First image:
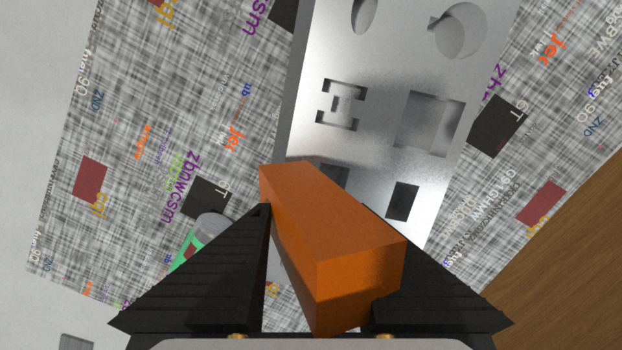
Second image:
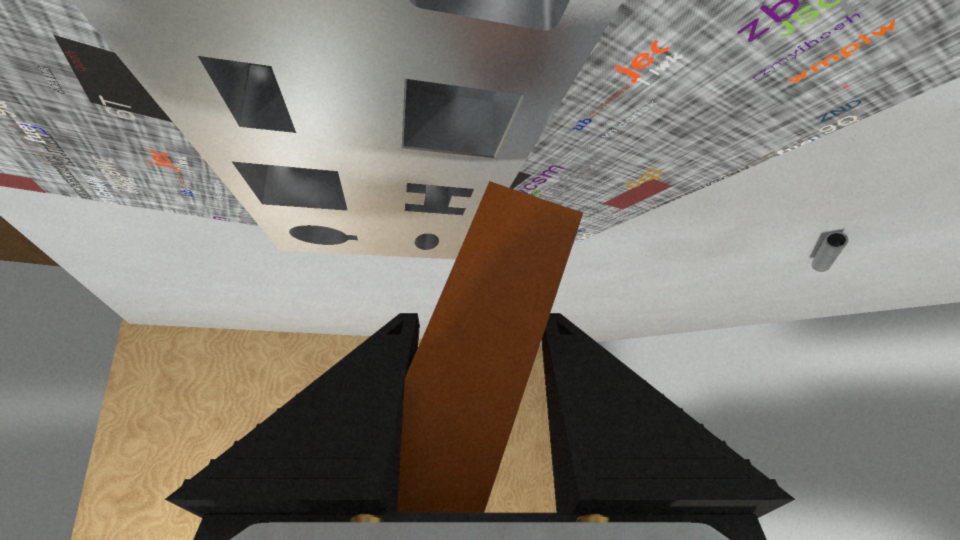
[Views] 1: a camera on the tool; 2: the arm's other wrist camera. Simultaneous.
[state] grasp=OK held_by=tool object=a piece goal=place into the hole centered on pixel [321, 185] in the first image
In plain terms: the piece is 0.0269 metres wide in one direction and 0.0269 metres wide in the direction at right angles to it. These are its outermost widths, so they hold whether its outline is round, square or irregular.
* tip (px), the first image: (283, 185)
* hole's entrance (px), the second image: (456, 124)
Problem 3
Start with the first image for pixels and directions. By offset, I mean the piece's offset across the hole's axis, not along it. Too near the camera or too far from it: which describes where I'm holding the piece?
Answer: Too near the camera.
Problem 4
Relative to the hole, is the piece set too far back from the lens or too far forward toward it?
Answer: Too far forward toward the lens, 6.6 mm.
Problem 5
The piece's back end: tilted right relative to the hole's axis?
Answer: yes
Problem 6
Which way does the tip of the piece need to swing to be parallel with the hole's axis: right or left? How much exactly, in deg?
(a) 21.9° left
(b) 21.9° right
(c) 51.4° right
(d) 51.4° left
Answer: b
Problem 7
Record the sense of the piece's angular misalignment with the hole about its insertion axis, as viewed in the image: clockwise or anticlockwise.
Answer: anticlockwise
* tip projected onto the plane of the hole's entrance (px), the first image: (288, 172)
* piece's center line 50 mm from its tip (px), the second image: (469, 378)
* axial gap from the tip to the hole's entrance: 26.7 mm
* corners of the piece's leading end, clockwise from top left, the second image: (489, 181), (583, 212), (562, 249), (486, 223)
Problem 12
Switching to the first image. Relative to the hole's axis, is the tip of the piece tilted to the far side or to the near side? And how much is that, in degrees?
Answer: near side, 0.4°
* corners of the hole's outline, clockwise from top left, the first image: (303, 158), (349, 168), (338, 210), (294, 201)
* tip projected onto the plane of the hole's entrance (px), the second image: (525, 141)
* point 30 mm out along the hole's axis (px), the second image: (456, 217)
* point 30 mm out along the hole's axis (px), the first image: (322, 203)
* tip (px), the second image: (529, 218)
